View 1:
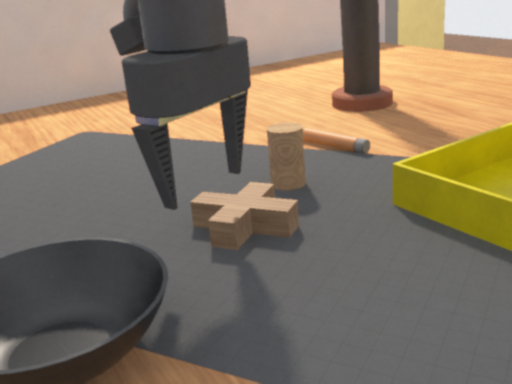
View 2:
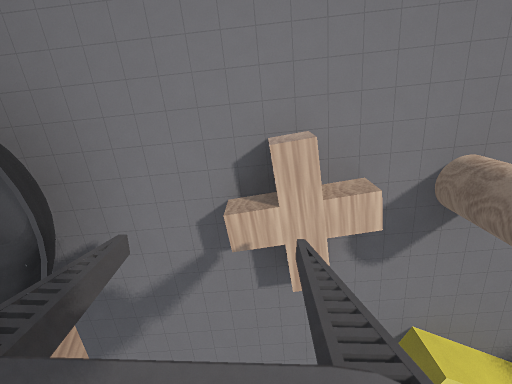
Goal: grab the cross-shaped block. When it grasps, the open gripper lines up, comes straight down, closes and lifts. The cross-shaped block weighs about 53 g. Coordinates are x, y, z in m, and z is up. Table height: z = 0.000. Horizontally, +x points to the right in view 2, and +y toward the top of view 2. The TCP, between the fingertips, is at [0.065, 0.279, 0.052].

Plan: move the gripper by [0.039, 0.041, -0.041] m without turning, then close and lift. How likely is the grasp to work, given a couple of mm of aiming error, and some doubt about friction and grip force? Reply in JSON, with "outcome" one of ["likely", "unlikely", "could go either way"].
{"outcome": "likely"}

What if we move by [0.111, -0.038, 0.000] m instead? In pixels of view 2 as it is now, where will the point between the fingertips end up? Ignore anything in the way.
[438, 313]

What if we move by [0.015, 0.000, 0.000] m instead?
[246, 247]
